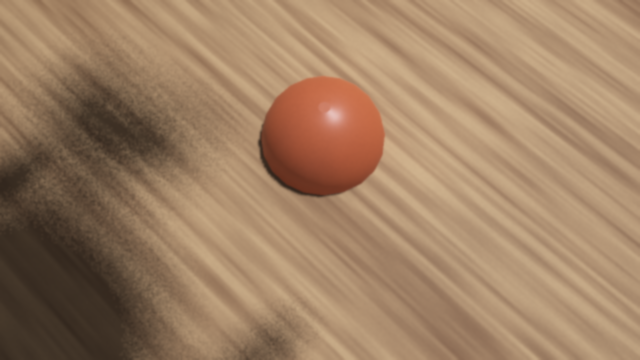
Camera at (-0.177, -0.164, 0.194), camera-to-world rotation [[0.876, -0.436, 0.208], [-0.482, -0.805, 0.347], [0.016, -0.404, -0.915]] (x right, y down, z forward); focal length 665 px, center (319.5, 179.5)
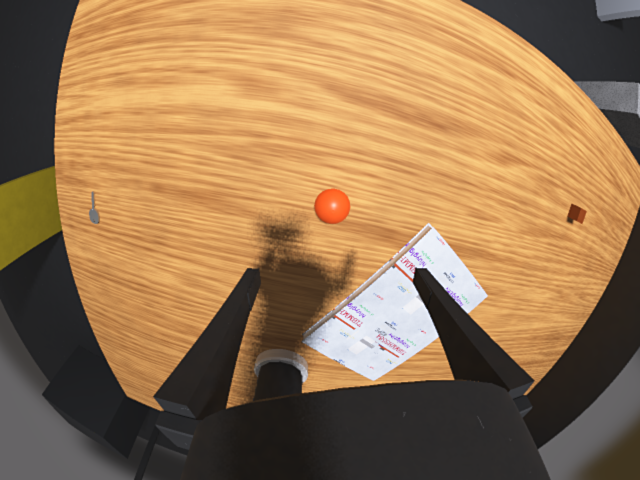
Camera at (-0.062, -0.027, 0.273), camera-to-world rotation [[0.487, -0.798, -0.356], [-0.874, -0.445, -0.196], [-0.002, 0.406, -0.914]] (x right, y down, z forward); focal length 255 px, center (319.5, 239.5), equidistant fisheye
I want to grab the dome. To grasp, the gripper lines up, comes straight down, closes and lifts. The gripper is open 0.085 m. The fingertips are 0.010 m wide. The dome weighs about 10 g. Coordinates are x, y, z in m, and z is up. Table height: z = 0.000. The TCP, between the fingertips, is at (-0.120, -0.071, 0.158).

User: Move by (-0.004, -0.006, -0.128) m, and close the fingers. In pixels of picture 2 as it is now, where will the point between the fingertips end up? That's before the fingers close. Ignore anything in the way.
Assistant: (333, 213)

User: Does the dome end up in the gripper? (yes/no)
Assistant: no
